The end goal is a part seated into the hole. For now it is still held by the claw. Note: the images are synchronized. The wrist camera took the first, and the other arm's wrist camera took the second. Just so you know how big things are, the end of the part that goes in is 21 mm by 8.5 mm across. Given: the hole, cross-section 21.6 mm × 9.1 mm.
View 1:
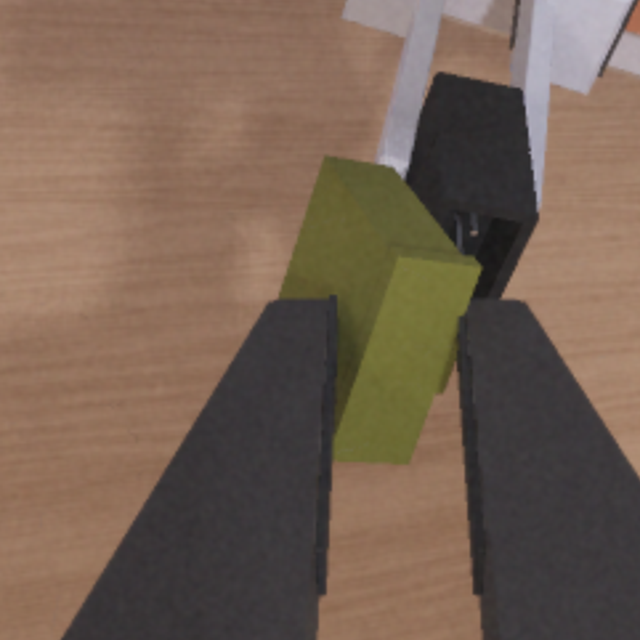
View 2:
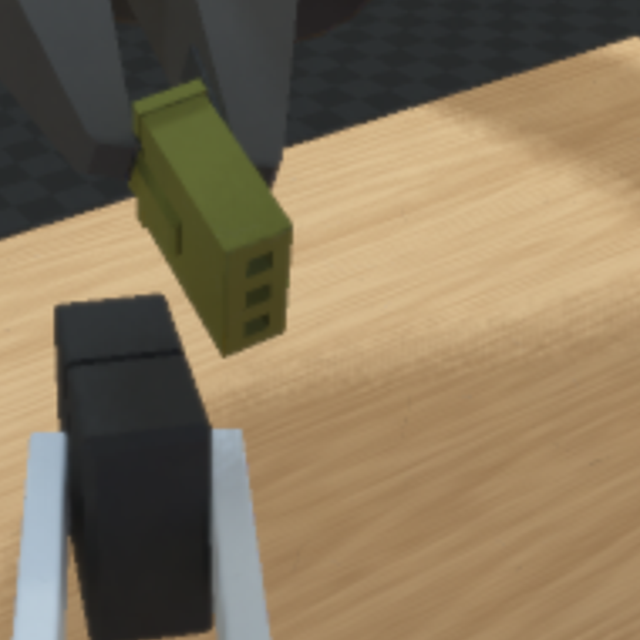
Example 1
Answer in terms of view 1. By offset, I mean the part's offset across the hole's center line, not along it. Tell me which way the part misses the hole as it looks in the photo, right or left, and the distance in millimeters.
Left, 15.4 millimeters

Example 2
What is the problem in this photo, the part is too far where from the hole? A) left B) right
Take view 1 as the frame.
A

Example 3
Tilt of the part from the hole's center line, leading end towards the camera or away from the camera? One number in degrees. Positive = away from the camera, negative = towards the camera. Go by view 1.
+17

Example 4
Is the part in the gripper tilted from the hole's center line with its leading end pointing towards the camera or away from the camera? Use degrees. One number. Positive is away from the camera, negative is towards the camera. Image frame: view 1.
+17

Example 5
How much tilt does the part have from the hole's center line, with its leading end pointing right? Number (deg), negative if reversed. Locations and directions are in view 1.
-20

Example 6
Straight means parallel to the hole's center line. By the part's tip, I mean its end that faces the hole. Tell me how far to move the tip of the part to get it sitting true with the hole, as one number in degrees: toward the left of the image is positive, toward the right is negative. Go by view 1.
-20°

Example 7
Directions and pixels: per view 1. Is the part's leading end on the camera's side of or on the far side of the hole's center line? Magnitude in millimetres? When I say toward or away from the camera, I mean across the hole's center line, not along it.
11.6 mm to the camera's side

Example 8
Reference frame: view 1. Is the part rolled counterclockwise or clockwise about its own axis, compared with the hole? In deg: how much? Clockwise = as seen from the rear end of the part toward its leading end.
7° clockwise

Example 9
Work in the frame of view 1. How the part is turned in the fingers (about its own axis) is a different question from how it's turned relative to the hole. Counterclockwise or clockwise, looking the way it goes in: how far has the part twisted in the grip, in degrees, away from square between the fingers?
clockwise, 19 degrees

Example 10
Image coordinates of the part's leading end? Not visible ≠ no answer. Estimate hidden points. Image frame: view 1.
(330, 242)

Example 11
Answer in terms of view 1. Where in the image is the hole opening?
(460, 274)

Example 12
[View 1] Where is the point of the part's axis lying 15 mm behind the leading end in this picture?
(373, 313)

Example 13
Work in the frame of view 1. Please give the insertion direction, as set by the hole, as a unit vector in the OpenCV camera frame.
[0.01, -0.61, 0.79]

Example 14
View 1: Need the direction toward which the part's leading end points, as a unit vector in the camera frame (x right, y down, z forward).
[-0.33, -0.33, 0.88]

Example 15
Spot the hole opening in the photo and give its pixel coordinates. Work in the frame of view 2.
(112, 395)

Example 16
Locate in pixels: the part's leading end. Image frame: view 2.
(258, 295)

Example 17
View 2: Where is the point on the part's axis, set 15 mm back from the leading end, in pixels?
(199, 202)

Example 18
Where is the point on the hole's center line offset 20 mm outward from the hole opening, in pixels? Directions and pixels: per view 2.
(88, 299)

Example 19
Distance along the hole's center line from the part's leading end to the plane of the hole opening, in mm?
5.4 mm

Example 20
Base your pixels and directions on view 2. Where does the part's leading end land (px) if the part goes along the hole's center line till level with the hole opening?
(270, 321)

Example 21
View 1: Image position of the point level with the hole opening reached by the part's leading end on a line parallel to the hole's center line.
(332, 207)

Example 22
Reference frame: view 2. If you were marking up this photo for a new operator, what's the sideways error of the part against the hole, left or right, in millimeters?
Right, 19.2 mm
